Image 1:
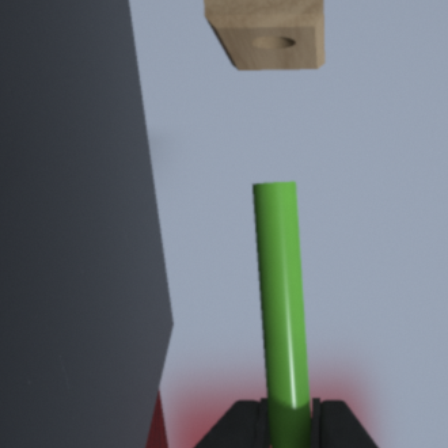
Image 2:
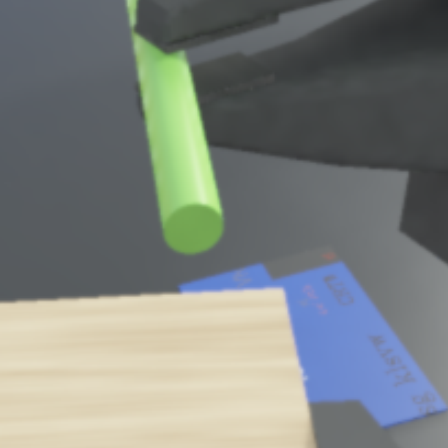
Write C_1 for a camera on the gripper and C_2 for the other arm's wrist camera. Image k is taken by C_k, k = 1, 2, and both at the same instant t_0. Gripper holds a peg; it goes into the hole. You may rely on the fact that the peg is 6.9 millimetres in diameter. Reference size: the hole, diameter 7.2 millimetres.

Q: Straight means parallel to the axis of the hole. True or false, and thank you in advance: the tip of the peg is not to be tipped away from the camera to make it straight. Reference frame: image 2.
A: True
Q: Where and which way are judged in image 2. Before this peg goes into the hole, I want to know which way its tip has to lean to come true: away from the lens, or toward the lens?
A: Toward the lens
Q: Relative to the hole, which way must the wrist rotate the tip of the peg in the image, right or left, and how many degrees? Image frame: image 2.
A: Left, 2 degrees
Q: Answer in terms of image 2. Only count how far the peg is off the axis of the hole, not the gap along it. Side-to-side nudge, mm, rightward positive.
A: -2.9 mm
